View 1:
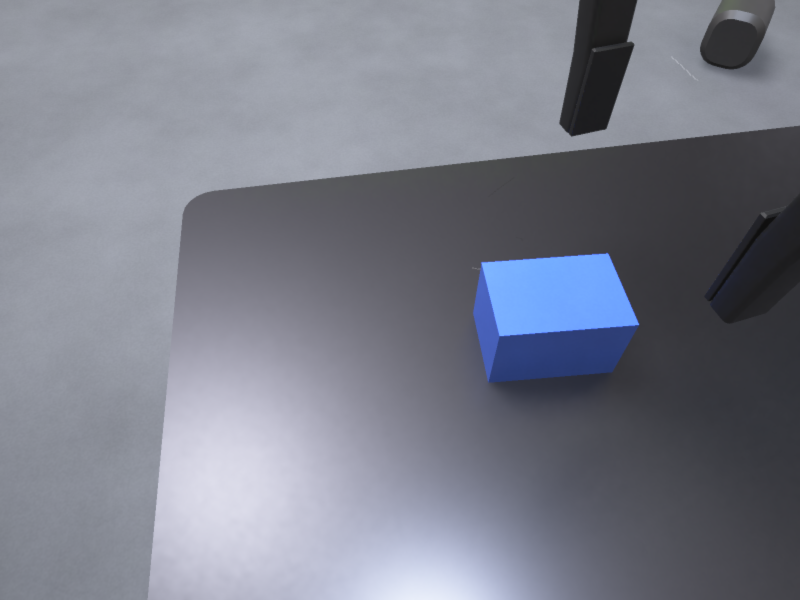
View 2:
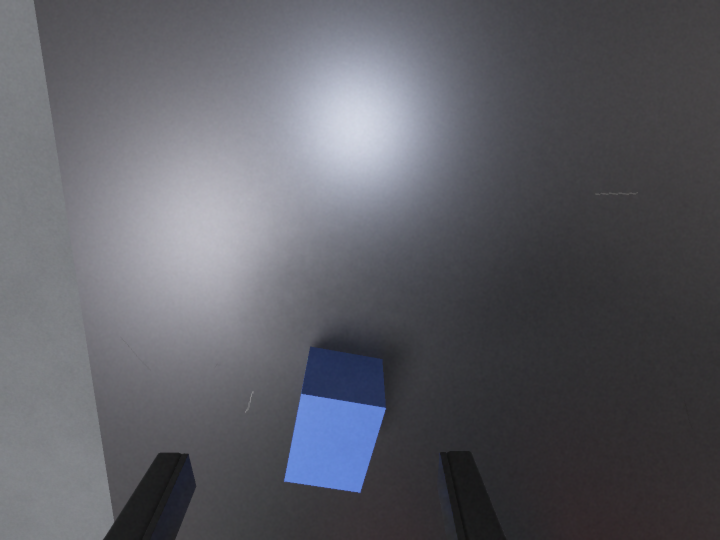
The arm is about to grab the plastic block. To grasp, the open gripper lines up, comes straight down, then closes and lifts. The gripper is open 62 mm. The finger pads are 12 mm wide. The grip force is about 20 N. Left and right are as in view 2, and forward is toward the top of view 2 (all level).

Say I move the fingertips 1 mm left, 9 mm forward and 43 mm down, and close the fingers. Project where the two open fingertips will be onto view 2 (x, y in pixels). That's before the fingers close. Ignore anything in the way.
(230, 342) and (416, 341)

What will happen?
The fingers miss it, and close on air.

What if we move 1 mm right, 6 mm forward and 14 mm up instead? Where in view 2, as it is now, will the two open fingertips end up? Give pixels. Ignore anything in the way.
(170, 504) and (456, 502)

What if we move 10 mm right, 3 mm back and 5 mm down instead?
(240, 463) and (472, 461)

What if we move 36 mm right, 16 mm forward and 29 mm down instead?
(337, 350) and (546, 348)

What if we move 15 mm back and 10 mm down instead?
(213, 479) and (428, 477)

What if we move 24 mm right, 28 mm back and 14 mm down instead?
(300, 496) and (500, 495)

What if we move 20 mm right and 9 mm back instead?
(273, 494) and (510, 493)
